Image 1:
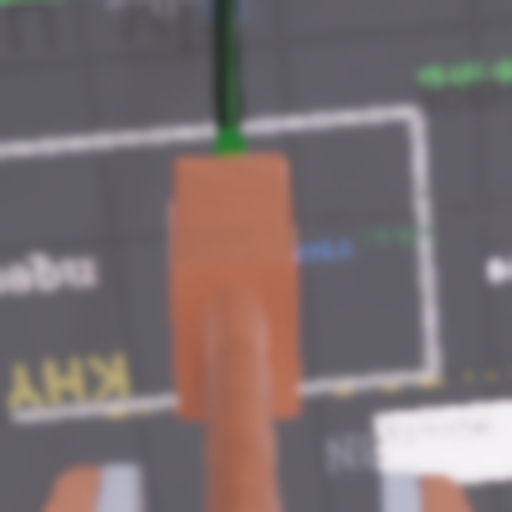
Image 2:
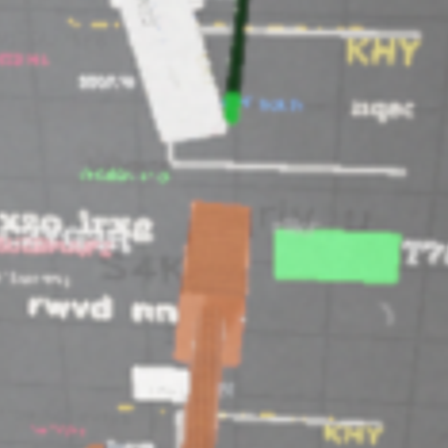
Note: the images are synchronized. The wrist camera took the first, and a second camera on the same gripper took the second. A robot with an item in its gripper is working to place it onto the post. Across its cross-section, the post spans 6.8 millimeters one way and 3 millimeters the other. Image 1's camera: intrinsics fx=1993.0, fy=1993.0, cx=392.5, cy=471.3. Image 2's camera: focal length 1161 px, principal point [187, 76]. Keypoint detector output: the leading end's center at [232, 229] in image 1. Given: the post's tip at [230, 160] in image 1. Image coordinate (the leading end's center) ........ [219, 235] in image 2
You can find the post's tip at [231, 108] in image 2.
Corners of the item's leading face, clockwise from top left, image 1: [173, 156], [286, 155], [288, 298], [179, 301]
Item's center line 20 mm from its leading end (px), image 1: [235, 331]
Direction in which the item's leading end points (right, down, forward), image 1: [-0.08, -0.50, 0.86]
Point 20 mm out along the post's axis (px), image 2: [225, 174]
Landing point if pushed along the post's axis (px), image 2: [229, 133]
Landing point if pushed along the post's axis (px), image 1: [228, 110]
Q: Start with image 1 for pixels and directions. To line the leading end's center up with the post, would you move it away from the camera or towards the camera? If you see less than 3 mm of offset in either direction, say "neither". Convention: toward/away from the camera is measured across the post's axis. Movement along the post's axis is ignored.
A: Away
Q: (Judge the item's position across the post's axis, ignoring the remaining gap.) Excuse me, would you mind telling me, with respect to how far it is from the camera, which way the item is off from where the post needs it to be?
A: Too near the camera
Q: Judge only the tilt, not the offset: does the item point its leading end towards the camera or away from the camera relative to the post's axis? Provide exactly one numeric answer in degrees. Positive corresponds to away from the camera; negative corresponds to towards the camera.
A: 0.2
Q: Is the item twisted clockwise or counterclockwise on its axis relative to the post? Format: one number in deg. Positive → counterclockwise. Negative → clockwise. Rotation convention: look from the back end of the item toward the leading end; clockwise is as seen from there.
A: 0.0
